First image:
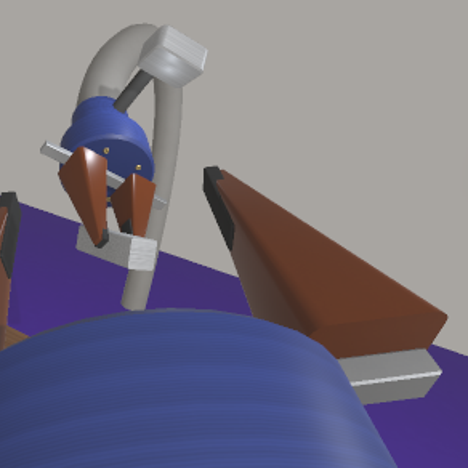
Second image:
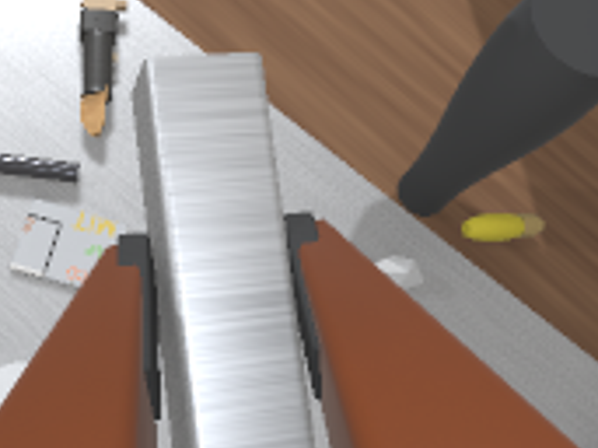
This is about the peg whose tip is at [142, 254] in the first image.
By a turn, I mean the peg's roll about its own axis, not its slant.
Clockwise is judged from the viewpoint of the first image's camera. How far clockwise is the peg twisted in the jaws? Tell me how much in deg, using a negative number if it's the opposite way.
-14
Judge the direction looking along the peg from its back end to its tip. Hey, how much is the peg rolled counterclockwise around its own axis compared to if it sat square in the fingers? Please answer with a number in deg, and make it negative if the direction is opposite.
-14
